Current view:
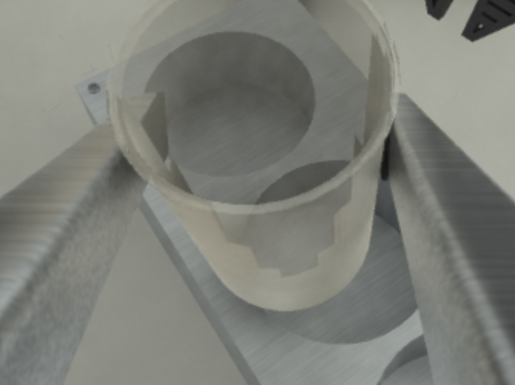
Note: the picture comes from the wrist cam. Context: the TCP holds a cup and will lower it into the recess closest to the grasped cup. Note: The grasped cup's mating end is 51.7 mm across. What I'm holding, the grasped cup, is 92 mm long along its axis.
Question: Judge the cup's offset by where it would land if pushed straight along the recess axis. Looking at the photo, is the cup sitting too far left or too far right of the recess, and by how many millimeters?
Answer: Too far left, 16.5 mm

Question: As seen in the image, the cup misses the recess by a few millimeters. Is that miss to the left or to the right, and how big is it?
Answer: To the left, 16.5 mm

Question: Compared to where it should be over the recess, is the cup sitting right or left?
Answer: left

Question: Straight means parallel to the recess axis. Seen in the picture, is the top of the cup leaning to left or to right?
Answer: left

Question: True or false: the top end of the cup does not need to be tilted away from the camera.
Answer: False
